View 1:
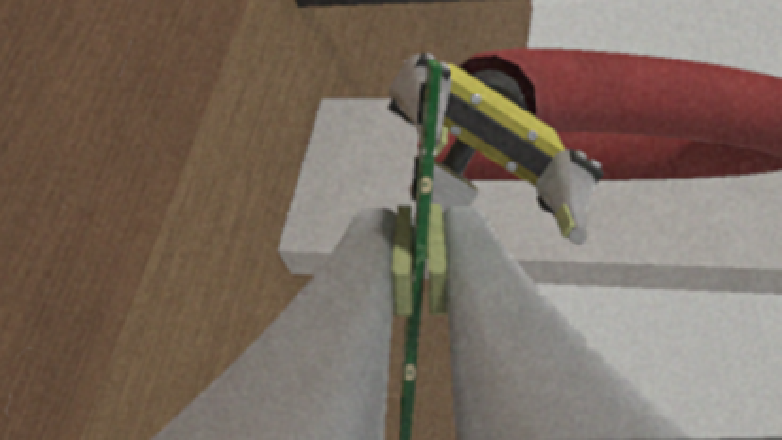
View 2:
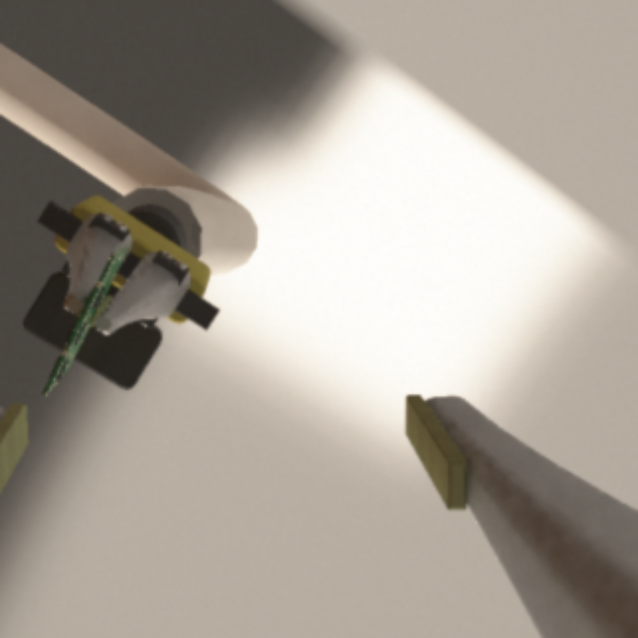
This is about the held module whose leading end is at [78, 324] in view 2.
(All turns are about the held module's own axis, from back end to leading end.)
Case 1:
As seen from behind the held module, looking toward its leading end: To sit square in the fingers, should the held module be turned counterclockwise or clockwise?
counterclockwise

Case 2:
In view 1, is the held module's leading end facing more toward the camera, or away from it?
away

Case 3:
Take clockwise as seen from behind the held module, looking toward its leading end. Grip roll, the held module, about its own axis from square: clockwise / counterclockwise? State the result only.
clockwise

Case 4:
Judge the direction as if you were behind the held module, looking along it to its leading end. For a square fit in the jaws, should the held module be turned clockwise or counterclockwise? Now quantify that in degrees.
6° counterclockwise

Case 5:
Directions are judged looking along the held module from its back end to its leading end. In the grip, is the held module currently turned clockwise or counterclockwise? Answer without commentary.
clockwise
